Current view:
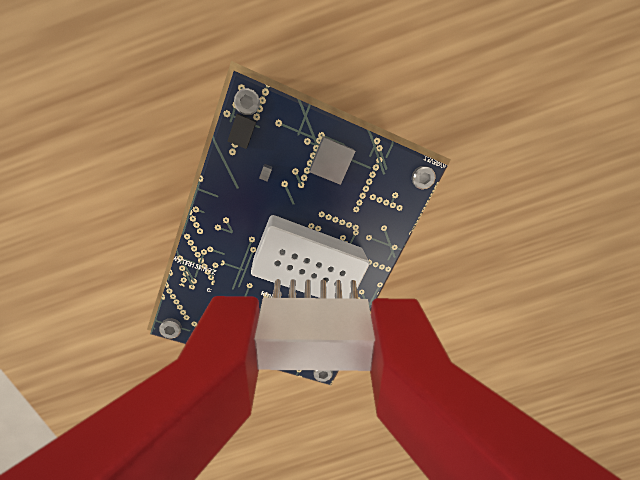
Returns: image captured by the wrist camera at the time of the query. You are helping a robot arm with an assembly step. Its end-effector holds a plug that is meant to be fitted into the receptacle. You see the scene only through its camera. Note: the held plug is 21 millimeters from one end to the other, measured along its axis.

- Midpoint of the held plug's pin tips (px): (315, 287)
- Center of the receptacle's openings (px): (310, 268)
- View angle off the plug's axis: 37 deg
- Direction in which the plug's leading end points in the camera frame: [0.00, -0.49, 0.87]
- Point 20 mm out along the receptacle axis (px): (315, 308)
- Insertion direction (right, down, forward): [-0.07, -0.36, 0.93]
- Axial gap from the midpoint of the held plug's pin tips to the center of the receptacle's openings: 0.013 m
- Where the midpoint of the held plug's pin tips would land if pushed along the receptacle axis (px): (312, 264)
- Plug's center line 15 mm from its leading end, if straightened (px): (320, 324)
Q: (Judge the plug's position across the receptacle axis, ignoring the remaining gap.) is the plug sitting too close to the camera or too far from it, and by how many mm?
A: too close to the camera, 1 mm
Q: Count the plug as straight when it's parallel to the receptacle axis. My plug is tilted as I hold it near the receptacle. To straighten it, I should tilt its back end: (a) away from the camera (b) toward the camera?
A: b
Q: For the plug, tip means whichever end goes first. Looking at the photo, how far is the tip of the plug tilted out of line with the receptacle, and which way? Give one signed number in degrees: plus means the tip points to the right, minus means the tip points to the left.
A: 5°
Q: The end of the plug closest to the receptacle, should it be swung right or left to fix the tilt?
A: It should be swung left.
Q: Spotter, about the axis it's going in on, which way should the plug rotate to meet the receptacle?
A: Clockwise
